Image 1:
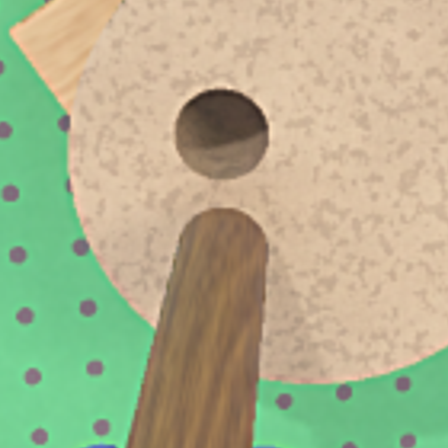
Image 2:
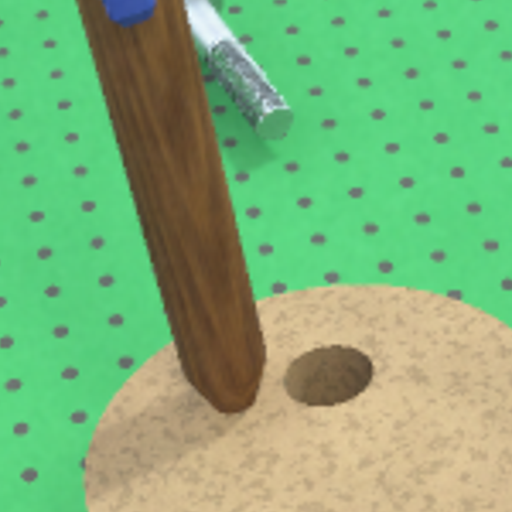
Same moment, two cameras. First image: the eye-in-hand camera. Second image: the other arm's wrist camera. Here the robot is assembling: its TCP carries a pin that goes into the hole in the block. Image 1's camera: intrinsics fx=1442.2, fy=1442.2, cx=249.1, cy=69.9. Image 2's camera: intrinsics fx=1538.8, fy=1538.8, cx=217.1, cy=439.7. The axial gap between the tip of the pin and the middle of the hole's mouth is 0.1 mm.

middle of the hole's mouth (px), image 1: (221, 134)
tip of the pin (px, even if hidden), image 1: (226, 231)
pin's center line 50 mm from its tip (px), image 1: (202, 371)
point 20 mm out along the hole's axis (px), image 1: (212, 174)
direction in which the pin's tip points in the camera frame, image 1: [0.04, -0.24, 0.97]
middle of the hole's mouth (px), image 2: (328, 375)
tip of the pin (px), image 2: (234, 398)
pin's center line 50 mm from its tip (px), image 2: (167, 140)
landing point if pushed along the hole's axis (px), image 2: (234, 398)
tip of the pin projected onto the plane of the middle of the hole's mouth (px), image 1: (226, 231)
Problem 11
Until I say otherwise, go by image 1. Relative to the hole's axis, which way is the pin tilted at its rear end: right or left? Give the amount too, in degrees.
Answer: 0 degrees
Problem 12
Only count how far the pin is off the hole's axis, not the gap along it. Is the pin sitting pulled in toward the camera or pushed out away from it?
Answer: Pushed out away from the camera, 15.4 mm.
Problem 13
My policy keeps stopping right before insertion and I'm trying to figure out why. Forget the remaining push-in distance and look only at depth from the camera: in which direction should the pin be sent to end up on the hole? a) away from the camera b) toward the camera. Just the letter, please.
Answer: b
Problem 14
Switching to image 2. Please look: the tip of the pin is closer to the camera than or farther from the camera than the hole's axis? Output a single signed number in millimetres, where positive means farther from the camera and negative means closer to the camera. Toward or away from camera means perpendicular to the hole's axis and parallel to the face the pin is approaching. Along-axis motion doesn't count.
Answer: -0.4
